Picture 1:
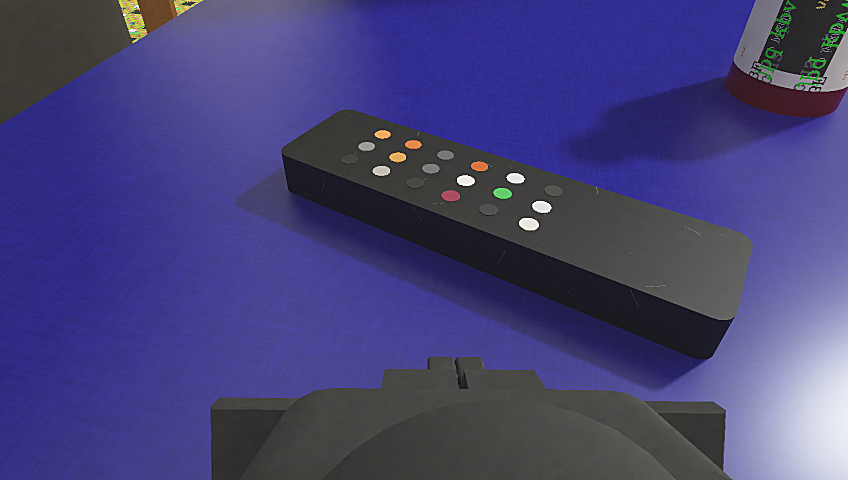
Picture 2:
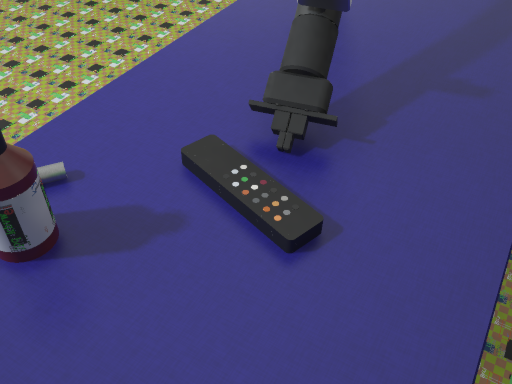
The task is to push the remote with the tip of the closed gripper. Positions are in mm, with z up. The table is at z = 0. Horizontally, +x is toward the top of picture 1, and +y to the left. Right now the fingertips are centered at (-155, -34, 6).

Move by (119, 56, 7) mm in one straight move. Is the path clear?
No.
